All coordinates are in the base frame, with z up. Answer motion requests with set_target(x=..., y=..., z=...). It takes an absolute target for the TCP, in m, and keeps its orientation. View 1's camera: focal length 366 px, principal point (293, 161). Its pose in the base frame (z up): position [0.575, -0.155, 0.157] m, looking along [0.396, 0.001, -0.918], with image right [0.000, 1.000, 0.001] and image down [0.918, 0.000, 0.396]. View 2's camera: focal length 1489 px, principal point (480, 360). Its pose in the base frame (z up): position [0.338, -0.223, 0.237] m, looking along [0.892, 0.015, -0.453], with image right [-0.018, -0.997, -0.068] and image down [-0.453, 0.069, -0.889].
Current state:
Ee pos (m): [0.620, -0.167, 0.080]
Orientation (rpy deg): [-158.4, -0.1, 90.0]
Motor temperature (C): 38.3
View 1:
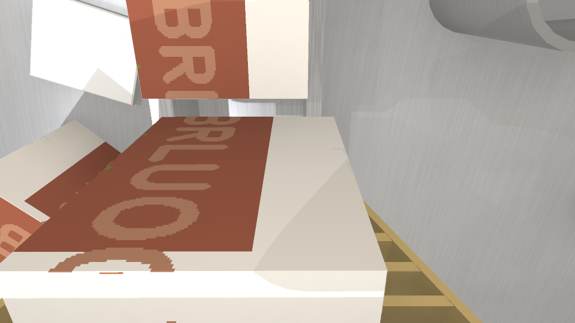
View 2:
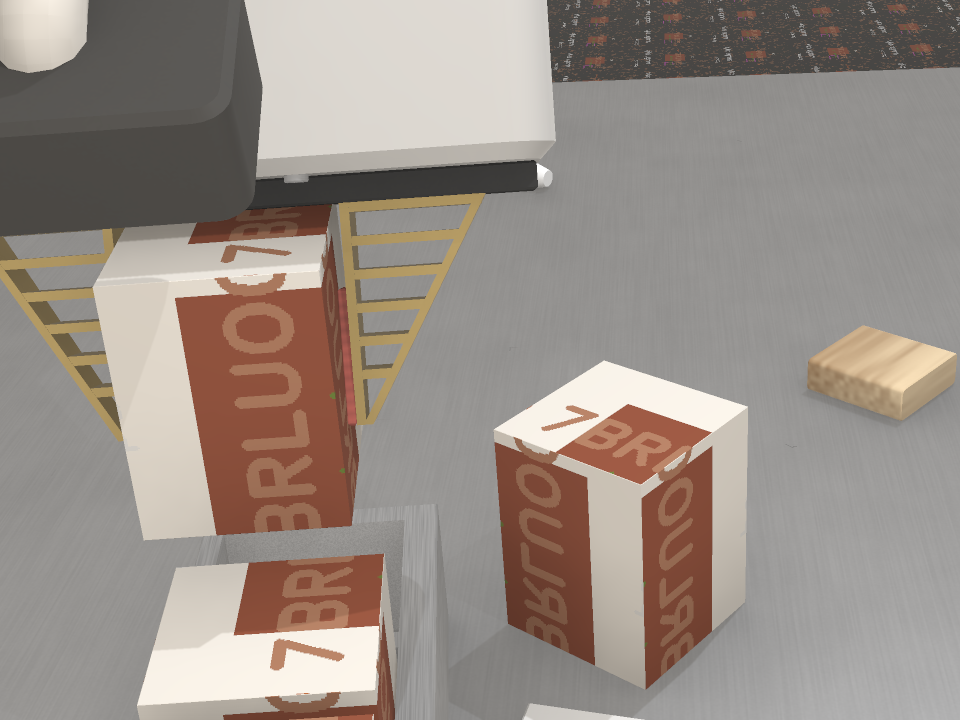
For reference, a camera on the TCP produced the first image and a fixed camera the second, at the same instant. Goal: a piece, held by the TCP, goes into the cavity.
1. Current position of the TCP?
[0.620, -0.167, 0.080]
